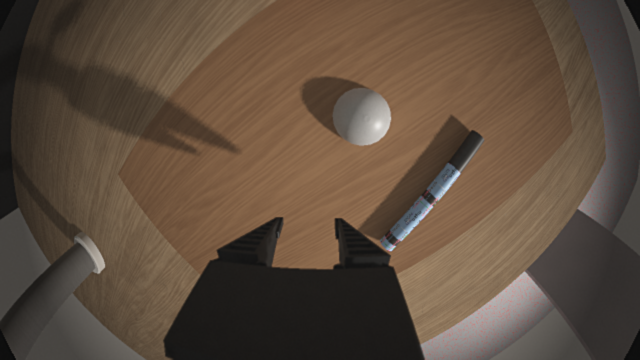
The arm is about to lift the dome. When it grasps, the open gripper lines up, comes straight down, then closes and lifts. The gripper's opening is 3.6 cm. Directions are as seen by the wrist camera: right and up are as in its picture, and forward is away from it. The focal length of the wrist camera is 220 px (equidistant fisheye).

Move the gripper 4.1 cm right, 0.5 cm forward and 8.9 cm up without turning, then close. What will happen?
A finger hits the dome on the way in.

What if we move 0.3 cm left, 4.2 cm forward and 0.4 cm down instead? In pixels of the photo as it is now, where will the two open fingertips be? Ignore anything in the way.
[288, 216] and [328, 216]

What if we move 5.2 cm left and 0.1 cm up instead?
[217, 216] and [261, 219]

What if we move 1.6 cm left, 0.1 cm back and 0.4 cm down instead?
[261, 225] and [311, 227]
